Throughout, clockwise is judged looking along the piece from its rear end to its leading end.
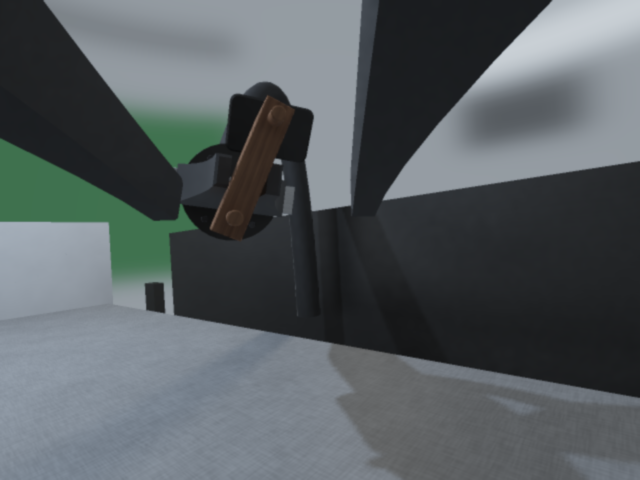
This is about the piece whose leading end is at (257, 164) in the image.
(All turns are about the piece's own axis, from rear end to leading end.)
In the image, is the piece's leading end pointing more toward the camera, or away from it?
Toward

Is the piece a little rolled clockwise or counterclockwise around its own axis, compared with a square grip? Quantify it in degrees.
16° counterclockwise
